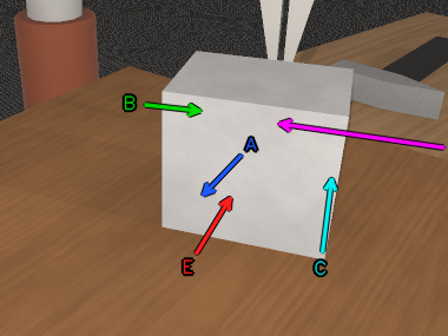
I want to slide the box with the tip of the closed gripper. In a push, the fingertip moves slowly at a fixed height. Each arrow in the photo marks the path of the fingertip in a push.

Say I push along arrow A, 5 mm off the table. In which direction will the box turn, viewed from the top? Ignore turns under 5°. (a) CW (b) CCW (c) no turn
b
